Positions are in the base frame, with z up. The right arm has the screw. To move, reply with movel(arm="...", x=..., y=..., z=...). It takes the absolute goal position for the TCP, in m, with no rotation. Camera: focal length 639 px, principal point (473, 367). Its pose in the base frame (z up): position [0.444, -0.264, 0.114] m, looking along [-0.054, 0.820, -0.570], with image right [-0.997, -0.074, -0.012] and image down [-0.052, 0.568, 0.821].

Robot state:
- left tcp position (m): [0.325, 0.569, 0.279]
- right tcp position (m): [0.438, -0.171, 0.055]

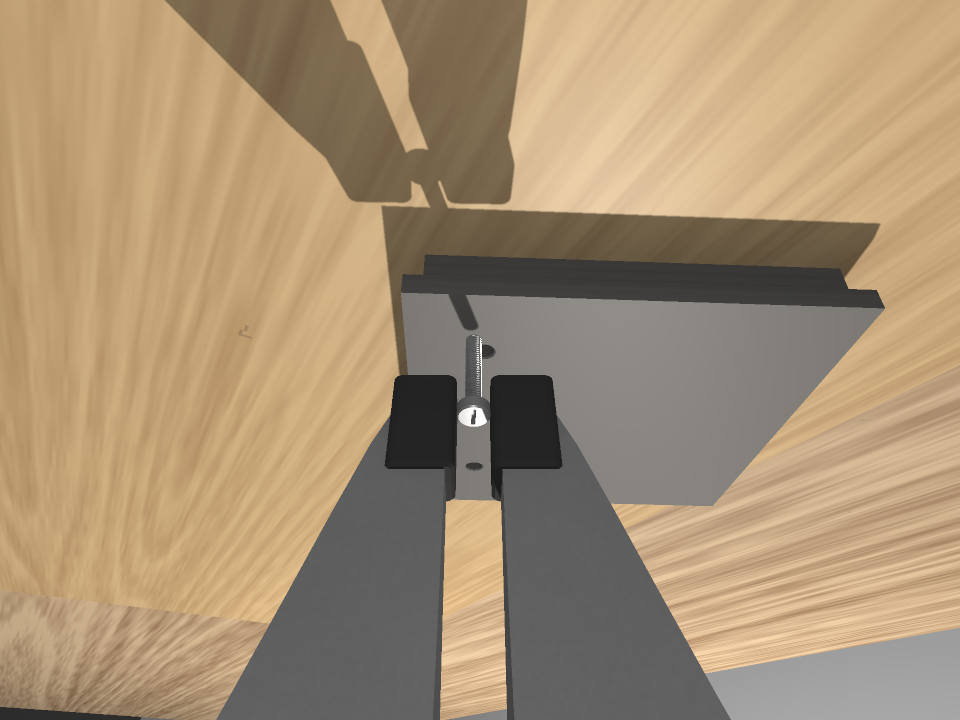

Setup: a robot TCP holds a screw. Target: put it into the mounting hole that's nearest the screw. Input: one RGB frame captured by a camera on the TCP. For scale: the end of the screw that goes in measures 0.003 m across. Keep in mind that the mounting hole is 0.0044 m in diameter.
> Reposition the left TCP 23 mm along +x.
movel(arm="left", x=0.348, y=0.569, z=0.279)
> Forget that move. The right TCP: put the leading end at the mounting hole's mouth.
movel(arm="right", x=0.436, y=-0.165, z=0.053)
